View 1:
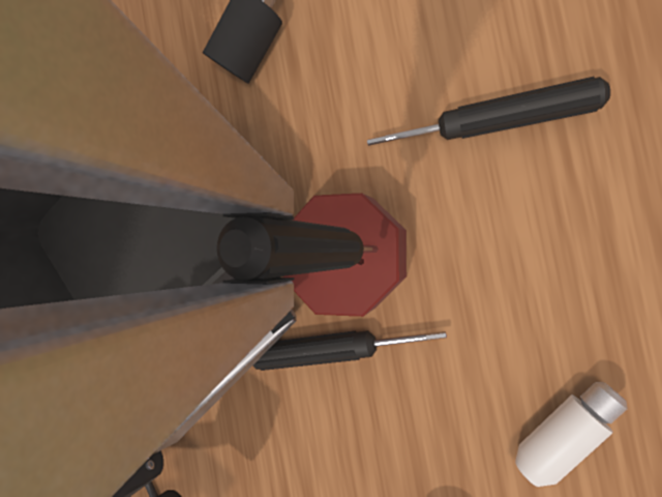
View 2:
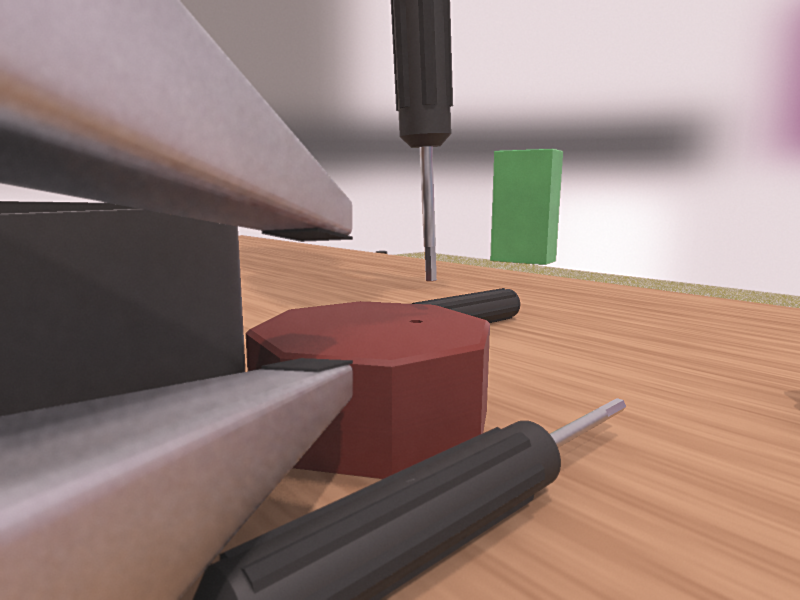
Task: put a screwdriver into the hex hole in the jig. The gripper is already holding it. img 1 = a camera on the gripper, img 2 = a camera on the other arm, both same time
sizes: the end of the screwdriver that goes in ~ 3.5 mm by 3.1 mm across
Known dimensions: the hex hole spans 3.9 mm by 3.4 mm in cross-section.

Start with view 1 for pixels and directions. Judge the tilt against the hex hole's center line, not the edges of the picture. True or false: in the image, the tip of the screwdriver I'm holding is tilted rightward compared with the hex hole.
True
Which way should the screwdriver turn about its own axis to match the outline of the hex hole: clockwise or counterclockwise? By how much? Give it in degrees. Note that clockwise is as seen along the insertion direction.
Unclear from this view: somewhere between 42 deg clockwise and 11 deg clockwise. I'd look again from closer, or from another side.
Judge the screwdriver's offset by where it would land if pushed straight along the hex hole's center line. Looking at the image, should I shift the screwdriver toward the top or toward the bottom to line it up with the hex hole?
Shift it toward the bottom of the image.
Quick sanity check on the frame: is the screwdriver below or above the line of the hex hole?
Above
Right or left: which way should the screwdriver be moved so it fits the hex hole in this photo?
left
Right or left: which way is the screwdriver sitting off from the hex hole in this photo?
right
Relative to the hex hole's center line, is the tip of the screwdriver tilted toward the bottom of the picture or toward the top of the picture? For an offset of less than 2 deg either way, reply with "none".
none
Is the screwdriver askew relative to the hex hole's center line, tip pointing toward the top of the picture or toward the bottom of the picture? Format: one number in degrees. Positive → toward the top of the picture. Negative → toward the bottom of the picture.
-1
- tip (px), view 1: (374,249)
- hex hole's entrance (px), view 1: (360,261)
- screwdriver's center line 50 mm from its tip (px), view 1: (336,248)
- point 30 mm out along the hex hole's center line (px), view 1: (343,264)
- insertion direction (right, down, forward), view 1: [0.31, -0.01, 0.95]
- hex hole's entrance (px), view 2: (416,321)
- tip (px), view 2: (431,280)
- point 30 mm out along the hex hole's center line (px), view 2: (417,210)
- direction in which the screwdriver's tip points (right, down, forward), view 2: [0.05, 0.98, 0.21]
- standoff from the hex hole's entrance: 9.7 mm
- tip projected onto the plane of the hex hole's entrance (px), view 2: (430,313)
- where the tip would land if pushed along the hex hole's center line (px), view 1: (379,248)
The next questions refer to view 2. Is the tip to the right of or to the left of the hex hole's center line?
right
